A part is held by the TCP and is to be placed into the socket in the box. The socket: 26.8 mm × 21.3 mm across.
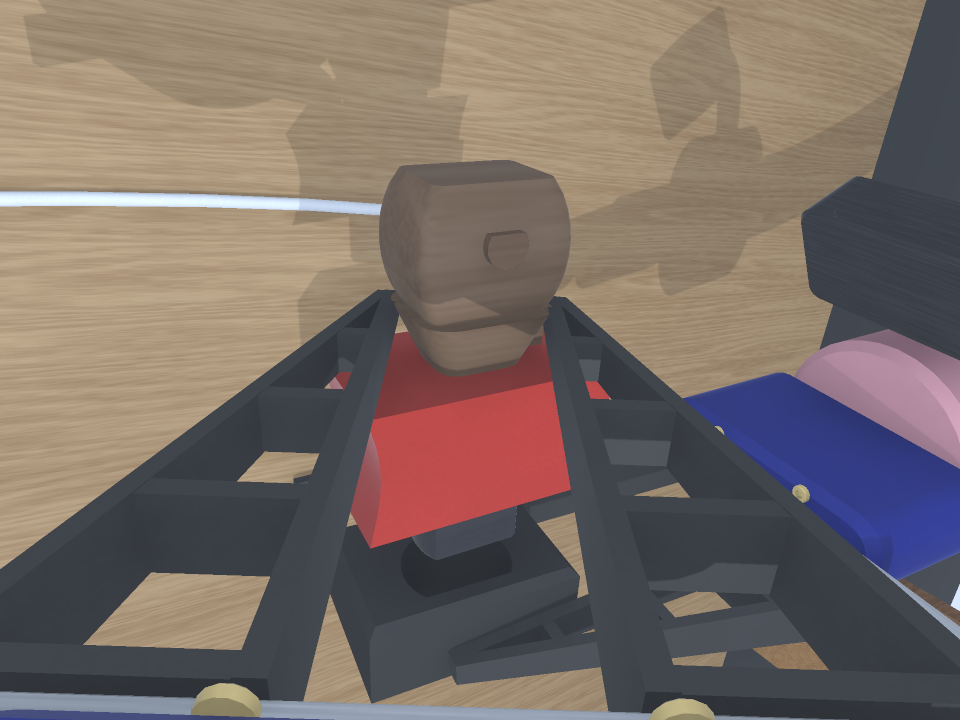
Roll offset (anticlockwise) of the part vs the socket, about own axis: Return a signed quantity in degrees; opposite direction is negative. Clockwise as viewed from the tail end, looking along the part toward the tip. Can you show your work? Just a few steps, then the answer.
Across its tip, its midline runs from [416, 544] to [505, 517]
Matched to the socket, that would run from [415, 543] to [506, 519]
So it's rolled about 2° anticlockwise
=> 2
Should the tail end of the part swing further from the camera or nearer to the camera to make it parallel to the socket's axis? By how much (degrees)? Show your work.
If it were straight, the part would be seen about 51° from end-on
It's seen about 51° from end-on
Its tail end leans 51 - 51 = 0°
=> 0°
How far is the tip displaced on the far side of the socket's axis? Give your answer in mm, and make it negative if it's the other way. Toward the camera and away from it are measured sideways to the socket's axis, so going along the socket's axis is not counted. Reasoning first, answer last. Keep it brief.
Tip at [462, 530], socket at [456, 562]
Gap along the axis ≈ 5.3 mm
Pushed straight in, it lands at [461, 548]
Its miss has a component of 14.8 px further from the camera
Scale that way ≈ 2.81 px/mm
Offset = 14.8 / 2.81 = 5.3 mm
=> 5.3
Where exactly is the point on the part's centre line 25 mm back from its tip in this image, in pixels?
[465, 443]
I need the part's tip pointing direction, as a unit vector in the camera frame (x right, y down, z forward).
[-0.04, 0.90, 0.44]
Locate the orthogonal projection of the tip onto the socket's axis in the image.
[457, 545]
